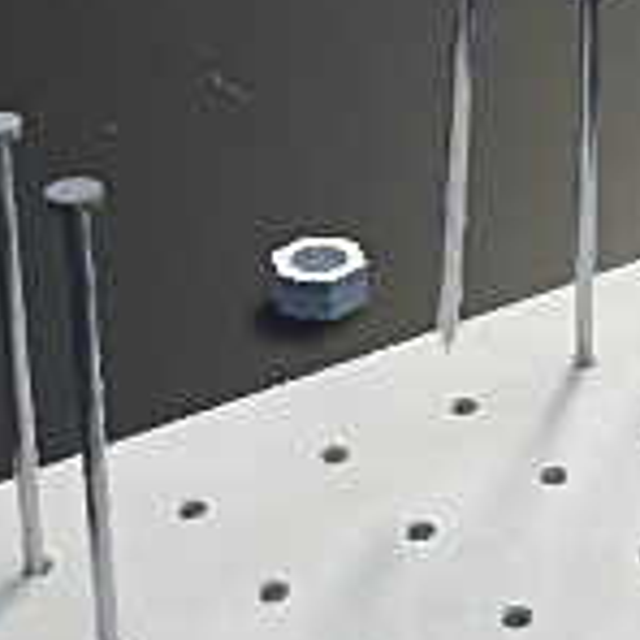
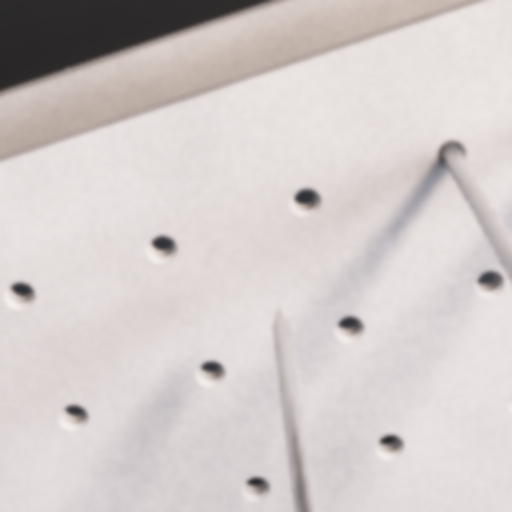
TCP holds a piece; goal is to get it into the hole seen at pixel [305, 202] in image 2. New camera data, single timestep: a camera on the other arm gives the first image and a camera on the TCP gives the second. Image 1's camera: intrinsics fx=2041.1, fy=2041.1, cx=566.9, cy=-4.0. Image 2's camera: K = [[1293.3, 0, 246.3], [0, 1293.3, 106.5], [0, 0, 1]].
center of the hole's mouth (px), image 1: (463, 406)
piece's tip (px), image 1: (446, 352)
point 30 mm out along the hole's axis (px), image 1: (462, 162)
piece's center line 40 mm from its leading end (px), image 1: (464, 29)
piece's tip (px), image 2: (279, 309)
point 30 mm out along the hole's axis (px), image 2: (339, 336)
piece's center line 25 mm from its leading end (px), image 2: (302, 486)
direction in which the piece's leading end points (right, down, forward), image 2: [-0.06, -0.48, 0.87]
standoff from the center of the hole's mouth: 11.5 mm
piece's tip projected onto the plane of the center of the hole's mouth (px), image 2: (270, 260)
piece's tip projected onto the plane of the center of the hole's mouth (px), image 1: (447, 445)

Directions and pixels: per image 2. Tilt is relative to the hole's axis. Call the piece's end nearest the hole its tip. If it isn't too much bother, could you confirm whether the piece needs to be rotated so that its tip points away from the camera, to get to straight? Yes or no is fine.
Yes

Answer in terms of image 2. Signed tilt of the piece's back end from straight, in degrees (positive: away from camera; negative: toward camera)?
+9.6°

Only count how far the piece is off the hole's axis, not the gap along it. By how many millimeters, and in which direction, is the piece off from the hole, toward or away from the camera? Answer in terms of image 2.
6.2 mm away from the camera

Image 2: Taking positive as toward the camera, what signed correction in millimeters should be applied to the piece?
+6.2 mm

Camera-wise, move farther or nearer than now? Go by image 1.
Farther
